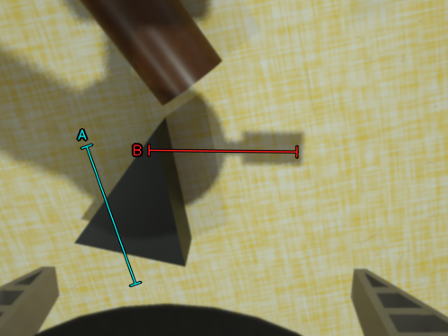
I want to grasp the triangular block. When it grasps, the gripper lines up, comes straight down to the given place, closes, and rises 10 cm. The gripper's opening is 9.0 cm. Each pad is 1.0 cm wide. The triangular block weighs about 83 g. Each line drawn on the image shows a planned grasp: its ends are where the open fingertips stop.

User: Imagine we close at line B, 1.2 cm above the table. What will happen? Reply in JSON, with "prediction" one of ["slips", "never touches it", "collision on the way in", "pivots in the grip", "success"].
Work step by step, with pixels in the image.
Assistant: Open fingertips: (149, 150) and (297, 151)
Way in: a finger hits the triangular block at (133, 159).
Answer: {"prediction": "collision on the way in"}
